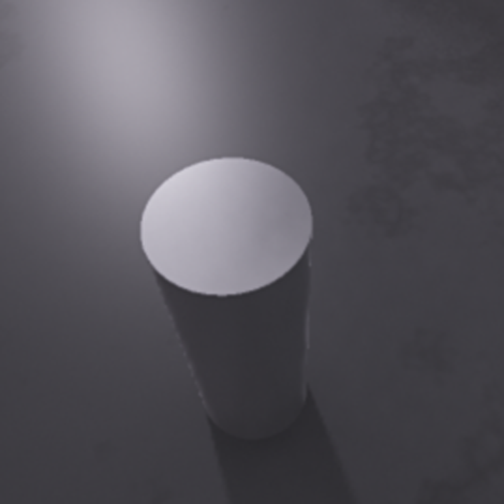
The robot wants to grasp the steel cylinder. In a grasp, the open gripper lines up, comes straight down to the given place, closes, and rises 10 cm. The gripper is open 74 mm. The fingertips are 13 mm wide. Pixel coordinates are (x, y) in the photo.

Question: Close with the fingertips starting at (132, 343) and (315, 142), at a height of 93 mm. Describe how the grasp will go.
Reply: It's held firmly, and lifts cleanly.
